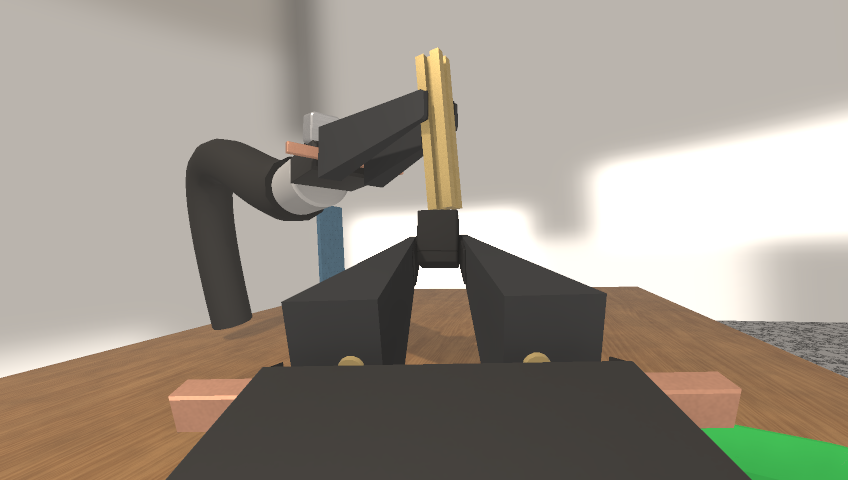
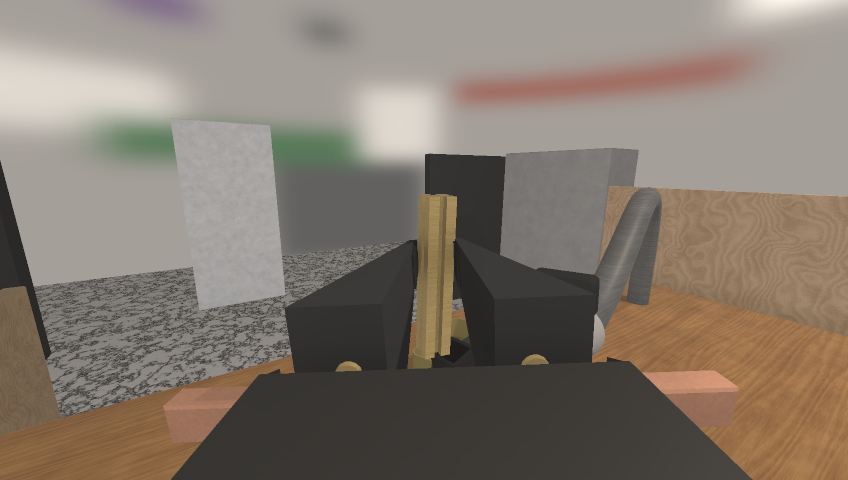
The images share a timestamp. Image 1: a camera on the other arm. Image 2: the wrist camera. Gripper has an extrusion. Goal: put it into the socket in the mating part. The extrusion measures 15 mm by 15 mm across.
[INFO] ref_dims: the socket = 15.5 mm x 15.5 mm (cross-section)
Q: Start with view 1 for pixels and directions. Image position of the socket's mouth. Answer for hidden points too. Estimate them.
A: (439, 215)
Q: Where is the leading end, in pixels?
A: (445, 209)
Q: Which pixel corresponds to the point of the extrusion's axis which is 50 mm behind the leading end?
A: (438, 124)
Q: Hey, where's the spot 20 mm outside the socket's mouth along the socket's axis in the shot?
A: (439, 181)
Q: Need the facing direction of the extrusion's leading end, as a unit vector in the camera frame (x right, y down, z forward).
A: [0.08, 1.00, -0.03]
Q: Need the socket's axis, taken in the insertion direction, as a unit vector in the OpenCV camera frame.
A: [-0.02, 0.97, -0.23]
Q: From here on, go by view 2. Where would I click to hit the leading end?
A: (432, 349)
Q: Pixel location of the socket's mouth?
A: (452, 350)
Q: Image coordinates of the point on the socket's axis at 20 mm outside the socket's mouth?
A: (447, 322)
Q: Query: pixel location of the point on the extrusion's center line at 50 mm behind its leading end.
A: (435, 267)
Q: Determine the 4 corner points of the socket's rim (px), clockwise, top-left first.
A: (434, 352), (451, 339), (470, 347), (453, 362)
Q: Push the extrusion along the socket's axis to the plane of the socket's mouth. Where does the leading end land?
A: (434, 360)
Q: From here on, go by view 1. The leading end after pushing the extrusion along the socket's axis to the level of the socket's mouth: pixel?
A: (445, 222)
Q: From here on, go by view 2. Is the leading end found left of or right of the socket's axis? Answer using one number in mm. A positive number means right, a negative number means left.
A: -12
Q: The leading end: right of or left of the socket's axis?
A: Left
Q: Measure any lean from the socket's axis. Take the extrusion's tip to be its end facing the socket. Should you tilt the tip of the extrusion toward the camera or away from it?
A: away
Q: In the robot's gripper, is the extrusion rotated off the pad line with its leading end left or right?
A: Left
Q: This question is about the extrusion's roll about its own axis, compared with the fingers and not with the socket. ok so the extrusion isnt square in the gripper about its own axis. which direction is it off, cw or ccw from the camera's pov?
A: ccw
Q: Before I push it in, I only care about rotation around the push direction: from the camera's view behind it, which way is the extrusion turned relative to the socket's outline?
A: Clockwise
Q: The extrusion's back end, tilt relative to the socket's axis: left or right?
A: Right
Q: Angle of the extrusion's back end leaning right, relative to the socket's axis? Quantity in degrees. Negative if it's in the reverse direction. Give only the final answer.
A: 12
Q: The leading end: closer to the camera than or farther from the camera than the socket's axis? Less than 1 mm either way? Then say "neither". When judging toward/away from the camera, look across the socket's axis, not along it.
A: Closer
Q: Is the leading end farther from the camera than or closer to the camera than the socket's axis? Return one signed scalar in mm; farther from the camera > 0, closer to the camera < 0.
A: -6
